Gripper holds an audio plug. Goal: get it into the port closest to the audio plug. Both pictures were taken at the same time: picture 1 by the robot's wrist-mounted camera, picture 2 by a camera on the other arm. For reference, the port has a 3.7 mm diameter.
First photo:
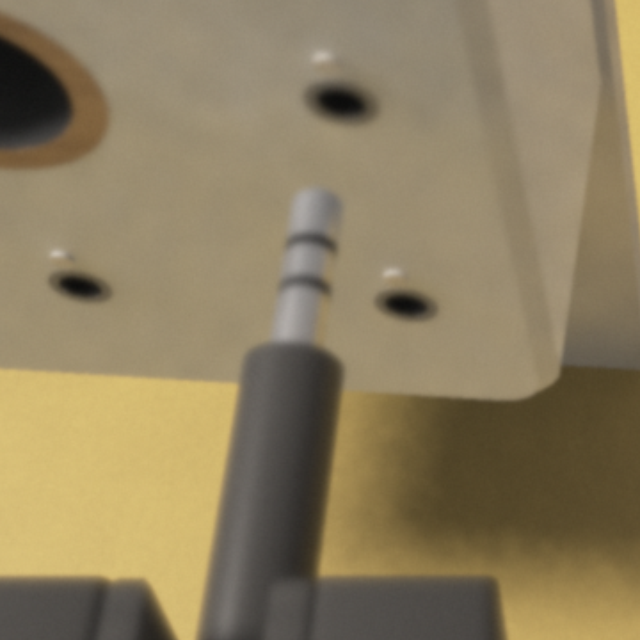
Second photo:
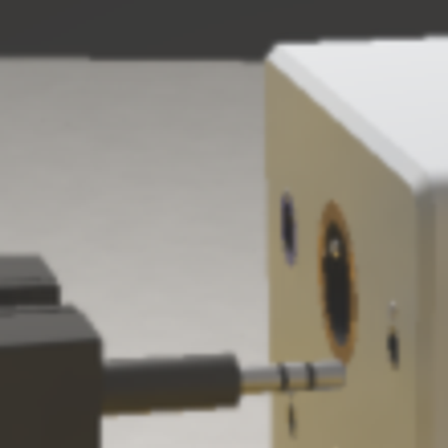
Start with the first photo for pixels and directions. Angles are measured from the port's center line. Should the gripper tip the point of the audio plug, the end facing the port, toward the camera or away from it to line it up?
Toward the camera
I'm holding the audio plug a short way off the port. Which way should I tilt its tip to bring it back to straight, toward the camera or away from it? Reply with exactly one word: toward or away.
toward
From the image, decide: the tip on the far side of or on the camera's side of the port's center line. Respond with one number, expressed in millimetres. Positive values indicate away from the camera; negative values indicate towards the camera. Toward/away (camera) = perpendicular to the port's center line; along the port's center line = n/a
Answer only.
3.4
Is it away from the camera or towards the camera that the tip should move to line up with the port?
Towards
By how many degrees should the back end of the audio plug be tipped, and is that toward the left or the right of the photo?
4°, toward the left.
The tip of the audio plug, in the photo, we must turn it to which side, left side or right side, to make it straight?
right
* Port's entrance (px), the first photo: x=341, y=102
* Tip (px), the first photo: x=319, y=198
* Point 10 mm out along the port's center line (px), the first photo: x=312, y=219
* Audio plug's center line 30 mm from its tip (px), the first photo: x=259, y=595
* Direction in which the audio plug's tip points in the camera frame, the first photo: [0.00, -0.77, 0.63]
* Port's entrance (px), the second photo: x=393, y=347
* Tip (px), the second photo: x=343, y=374
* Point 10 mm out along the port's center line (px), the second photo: x=314, y=353
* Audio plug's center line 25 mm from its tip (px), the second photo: x=145, y=386
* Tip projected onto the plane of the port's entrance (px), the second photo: x=391, y=371
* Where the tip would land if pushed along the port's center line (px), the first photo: x=336, y=128
